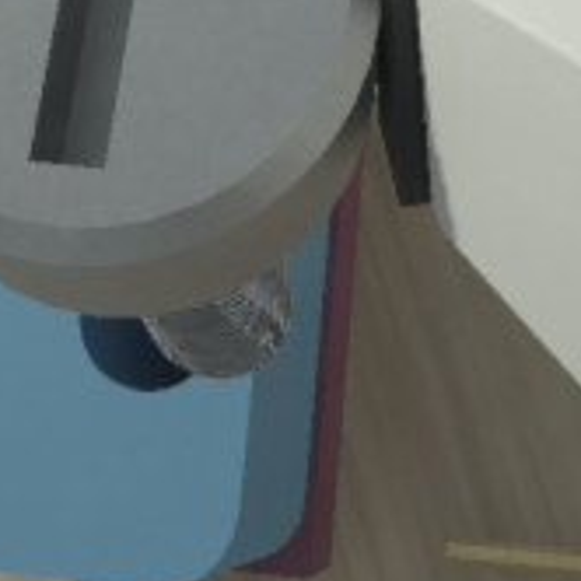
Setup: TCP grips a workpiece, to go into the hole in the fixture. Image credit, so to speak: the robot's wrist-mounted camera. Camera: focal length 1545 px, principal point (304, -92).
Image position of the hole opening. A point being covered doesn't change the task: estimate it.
(151, 315)

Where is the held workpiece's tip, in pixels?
(222, 308)

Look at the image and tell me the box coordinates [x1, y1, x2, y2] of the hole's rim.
[79, 241, 223, 391]

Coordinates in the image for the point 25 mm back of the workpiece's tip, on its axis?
(208, 270)

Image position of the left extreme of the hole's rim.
(79, 315)

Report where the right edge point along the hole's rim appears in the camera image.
(223, 314)

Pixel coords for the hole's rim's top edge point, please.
(153, 240)

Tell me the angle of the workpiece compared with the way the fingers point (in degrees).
39

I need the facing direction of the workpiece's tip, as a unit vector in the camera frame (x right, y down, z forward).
[0.02, 0.42, 0.91]

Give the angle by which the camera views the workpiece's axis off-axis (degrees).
11

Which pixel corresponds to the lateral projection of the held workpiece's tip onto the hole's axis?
(132, 306)

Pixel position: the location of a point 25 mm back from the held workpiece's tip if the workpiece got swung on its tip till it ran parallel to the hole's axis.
(187, 288)

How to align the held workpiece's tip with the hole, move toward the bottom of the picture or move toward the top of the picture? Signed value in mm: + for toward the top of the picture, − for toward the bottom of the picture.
0.3

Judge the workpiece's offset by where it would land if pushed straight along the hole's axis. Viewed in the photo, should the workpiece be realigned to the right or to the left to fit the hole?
Left

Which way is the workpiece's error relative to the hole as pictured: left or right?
Right

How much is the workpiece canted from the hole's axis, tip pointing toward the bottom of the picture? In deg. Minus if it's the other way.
5

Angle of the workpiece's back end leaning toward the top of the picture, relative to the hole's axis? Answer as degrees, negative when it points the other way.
5

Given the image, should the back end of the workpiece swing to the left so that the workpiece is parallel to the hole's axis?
Yes

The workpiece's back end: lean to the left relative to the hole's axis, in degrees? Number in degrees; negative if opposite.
-6
